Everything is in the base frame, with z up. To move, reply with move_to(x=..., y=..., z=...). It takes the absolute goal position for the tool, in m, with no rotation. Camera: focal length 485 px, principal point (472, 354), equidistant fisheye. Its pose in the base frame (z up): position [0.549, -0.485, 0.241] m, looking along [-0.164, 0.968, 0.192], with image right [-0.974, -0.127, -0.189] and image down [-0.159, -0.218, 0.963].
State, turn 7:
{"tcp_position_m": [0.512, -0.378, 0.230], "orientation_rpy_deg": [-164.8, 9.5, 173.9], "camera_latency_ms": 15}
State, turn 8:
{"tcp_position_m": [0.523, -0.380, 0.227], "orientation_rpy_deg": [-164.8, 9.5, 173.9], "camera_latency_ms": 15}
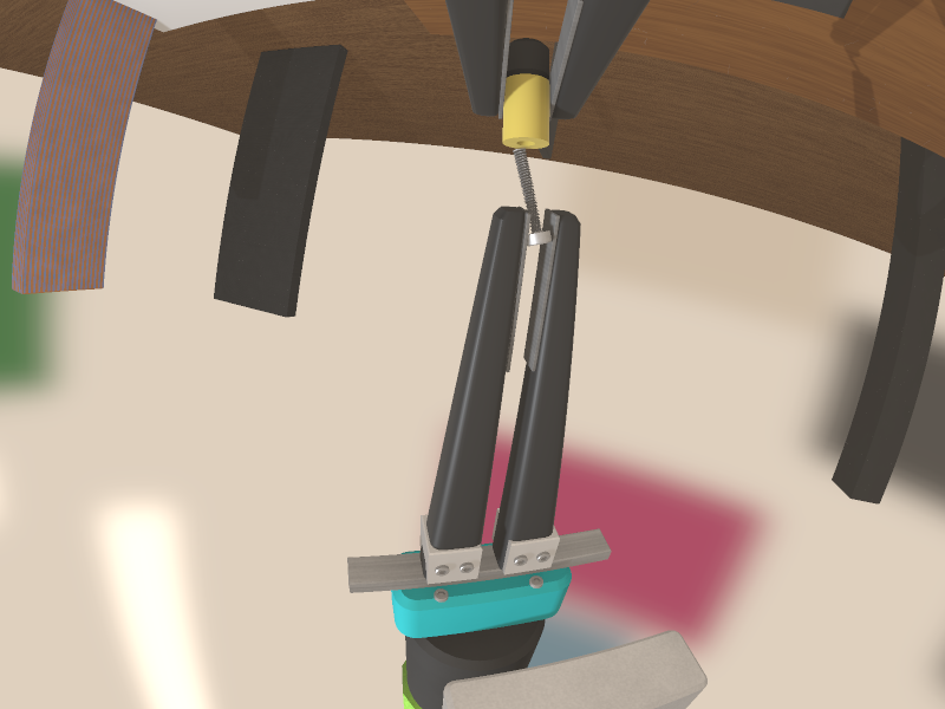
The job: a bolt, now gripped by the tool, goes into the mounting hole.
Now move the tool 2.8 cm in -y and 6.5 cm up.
move_to(x=0.523, y=-0.408, z=0.292)

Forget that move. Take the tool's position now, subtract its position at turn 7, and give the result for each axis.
[0.011, -0.002, -0.003]

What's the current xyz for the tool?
[0.523, -0.380, 0.227]

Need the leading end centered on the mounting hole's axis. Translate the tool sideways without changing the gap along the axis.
move_to(x=0.522, y=-0.384, z=0.227)
